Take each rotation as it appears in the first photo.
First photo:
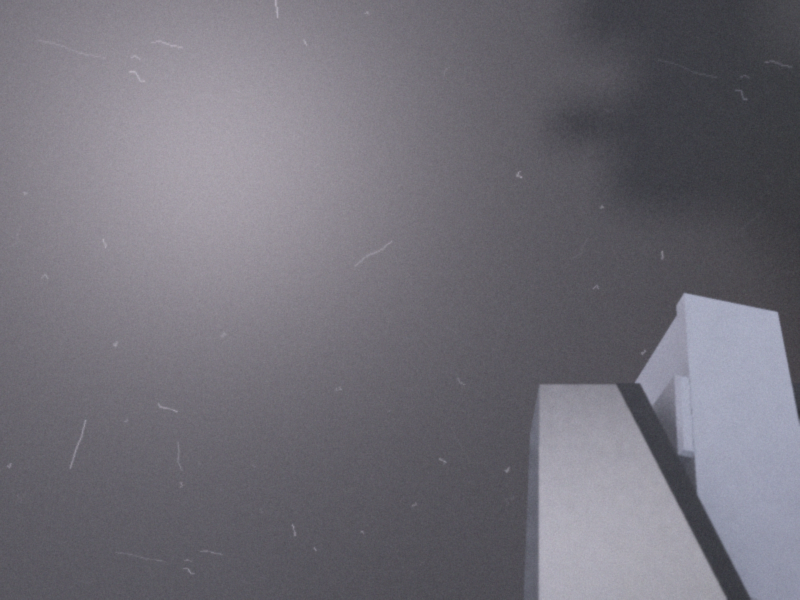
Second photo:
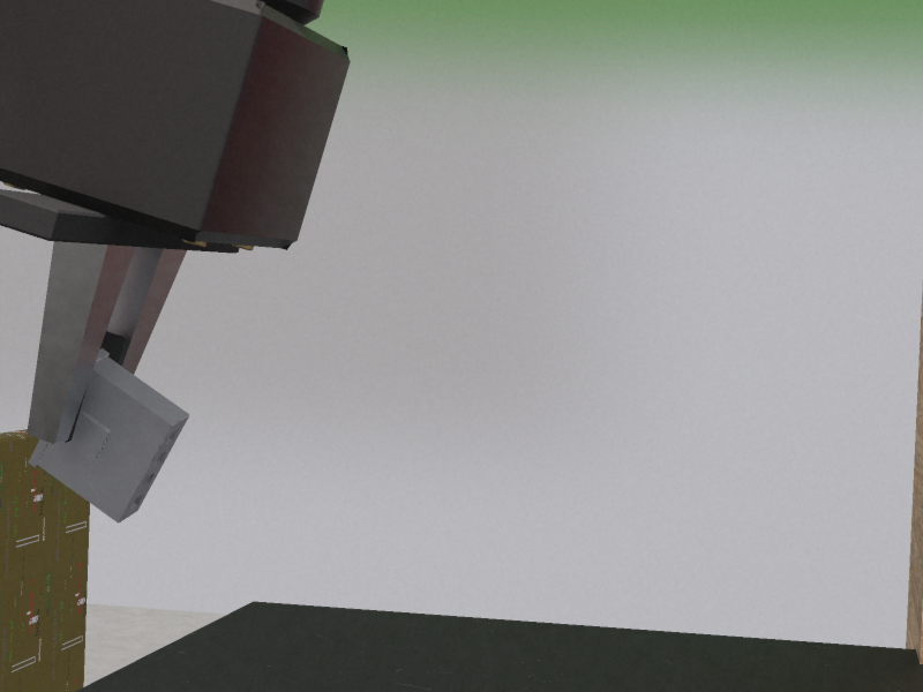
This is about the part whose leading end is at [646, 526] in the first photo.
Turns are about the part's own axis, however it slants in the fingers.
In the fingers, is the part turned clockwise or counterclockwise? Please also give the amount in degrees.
15 deg clockwise
